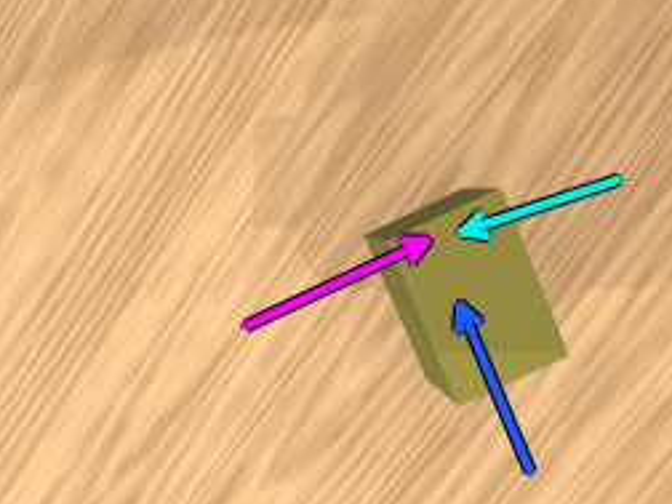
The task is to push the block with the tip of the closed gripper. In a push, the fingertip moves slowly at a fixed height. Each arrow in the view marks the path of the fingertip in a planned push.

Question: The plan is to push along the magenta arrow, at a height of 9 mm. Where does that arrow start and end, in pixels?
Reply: From (247, 325) to (426, 241)

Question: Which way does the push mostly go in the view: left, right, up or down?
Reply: right

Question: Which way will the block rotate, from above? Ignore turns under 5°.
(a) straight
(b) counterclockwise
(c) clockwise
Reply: c
